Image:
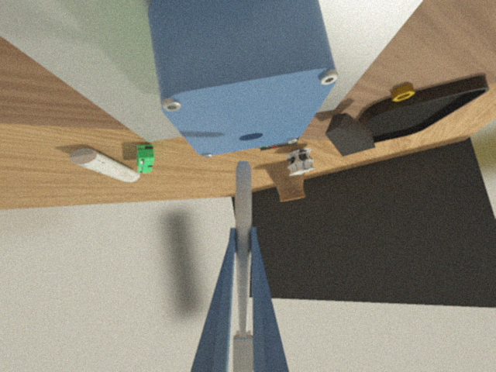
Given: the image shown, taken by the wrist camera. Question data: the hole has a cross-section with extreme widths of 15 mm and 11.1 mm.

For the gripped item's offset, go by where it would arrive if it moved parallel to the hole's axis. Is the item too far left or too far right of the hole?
left
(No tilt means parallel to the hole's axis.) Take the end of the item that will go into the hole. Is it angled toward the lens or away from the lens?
Toward the lens
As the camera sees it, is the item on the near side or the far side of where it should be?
the near side
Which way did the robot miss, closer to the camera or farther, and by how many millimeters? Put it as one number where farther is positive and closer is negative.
-4.4 mm
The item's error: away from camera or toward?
Toward the camera.
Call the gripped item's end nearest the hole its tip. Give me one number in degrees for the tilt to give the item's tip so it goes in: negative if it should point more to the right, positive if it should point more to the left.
+10°
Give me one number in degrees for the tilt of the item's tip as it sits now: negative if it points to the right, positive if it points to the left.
-10°
